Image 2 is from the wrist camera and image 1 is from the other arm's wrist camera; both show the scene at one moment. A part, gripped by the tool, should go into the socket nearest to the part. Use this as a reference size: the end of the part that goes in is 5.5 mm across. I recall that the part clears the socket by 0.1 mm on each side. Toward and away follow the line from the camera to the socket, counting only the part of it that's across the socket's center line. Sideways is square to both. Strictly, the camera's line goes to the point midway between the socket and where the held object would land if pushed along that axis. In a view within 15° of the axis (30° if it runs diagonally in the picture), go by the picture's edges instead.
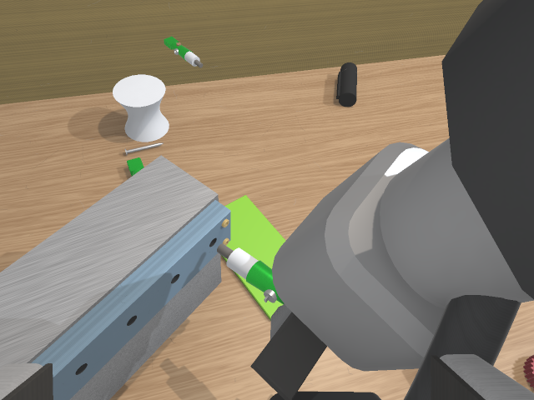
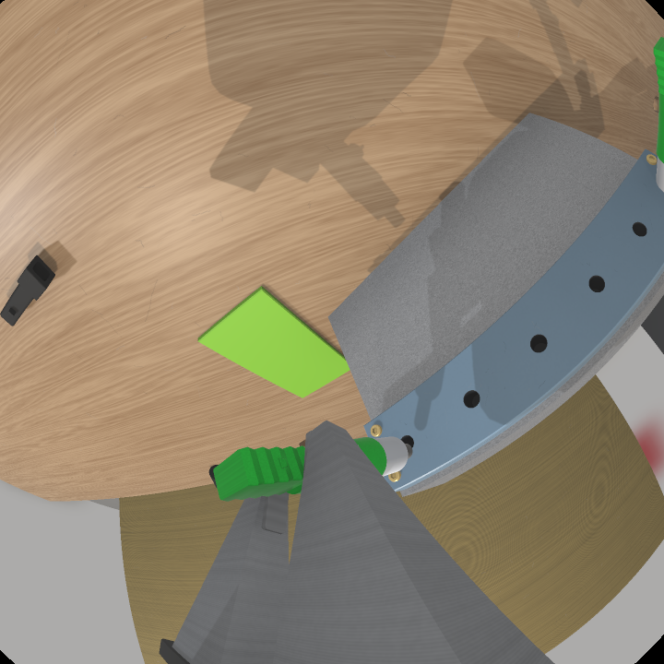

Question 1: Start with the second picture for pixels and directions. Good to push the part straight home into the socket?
Not yet. Tilt the part's back end 5 degrees toward the top of the picture and 3 degrees further from the camera, pivoting on its tip. Shift the part 3 mm toward the top of the picture and 4 mm further from the camera. Then slide it straight in.
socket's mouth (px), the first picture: (213, 242)
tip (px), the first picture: (220, 247)
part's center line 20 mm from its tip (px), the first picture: (248, 267)
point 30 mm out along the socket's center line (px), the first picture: (255, 273)
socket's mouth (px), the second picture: (406, 443)
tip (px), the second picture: (405, 451)
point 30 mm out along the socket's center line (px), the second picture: (354, 442)
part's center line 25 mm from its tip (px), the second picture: (363, 460)
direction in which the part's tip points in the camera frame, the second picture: [0.68, 0.25, 0.69]
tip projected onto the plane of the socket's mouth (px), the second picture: (415, 450)
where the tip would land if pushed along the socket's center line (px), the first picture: (210, 240)

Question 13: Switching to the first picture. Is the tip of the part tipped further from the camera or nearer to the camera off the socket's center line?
further
